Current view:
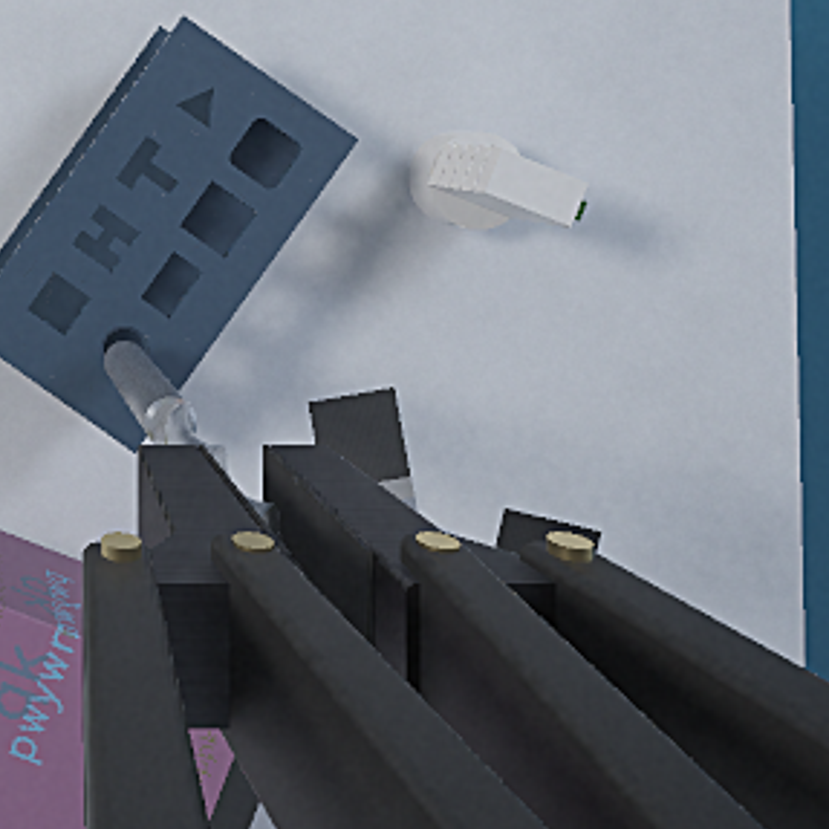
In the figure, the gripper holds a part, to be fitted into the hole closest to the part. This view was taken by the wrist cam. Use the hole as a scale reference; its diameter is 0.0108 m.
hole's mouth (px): (124, 350)
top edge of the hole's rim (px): (124, 329)
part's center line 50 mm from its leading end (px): (168, 420)
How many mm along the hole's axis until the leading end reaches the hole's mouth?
Can't tell exactly from this far: roughly 0 to 27 mm. A closer look would help.
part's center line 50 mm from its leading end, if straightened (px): (166, 420)
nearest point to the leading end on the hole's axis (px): (130, 357)
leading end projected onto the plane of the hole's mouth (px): (118, 353)
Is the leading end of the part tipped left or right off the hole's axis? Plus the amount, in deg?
left, 0.6 deg
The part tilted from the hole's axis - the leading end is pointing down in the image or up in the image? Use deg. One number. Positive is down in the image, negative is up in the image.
0.0
